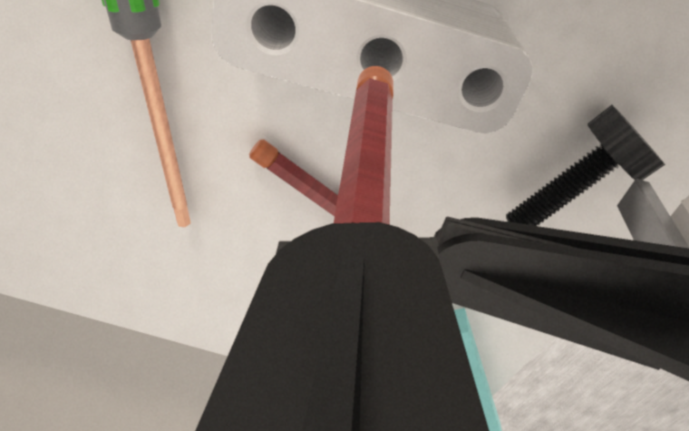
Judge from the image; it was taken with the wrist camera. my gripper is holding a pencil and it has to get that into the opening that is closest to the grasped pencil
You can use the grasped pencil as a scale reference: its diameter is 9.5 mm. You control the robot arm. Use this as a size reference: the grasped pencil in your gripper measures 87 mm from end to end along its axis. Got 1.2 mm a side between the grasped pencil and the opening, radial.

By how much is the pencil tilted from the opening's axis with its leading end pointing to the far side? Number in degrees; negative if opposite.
1

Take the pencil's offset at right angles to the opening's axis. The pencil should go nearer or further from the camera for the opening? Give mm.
Nearer, 2 mm.

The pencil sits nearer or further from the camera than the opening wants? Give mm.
Further, 2 mm.

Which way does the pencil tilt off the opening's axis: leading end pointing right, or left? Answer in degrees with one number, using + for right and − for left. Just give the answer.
1

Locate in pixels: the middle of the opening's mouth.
(381, 60)

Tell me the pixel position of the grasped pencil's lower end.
(375, 82)

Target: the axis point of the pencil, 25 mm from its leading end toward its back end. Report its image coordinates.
(371, 125)

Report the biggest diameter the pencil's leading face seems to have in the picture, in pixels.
28

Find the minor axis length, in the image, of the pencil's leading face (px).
27

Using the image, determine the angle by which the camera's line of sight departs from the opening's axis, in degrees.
21

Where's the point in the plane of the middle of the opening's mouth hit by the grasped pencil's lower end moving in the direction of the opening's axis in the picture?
(376, 67)
